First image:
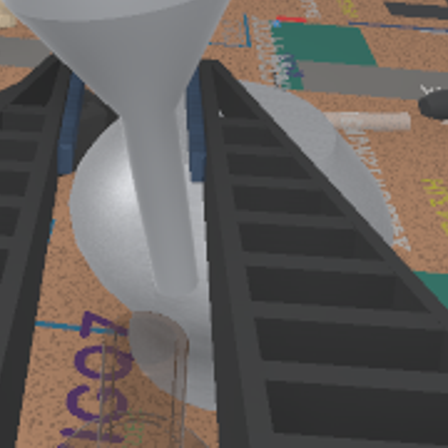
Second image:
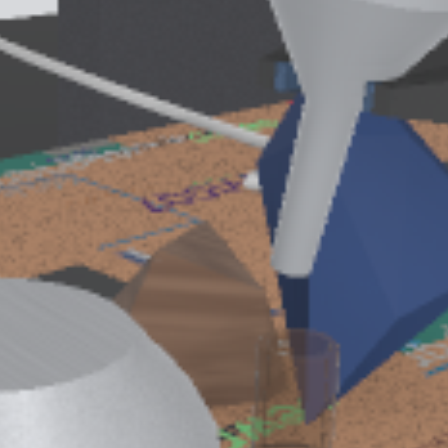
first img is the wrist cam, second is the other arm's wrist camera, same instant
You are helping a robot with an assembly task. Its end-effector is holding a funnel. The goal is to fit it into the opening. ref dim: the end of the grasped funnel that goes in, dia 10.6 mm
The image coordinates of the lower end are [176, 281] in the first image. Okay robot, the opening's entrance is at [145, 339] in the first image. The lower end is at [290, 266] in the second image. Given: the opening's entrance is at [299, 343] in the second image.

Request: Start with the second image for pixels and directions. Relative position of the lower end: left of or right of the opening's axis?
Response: Left
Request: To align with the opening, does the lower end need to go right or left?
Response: Right
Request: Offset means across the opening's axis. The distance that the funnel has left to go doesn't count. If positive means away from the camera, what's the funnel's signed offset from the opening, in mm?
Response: +4.8 mm
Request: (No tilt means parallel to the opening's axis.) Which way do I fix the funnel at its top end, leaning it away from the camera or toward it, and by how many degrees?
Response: Away from the camera, 6°
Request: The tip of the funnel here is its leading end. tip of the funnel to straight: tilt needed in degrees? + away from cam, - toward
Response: -6°
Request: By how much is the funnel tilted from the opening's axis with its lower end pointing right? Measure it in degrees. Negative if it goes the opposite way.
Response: -10
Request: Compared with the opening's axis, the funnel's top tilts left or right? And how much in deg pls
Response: Right, 10°
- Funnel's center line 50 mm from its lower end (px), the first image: [134, 32]
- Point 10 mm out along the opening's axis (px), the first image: [148, 293]
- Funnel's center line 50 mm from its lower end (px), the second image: [351, 29]
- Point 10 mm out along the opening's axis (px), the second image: [302, 297]
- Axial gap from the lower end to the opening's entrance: 14.6 mm
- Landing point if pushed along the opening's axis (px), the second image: [285, 333]
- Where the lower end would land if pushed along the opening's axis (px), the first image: [172, 350]
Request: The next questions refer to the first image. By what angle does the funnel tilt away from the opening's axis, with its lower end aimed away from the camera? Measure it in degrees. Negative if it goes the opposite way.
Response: 1
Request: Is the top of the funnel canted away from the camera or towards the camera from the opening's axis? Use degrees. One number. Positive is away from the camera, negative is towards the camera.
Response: -1
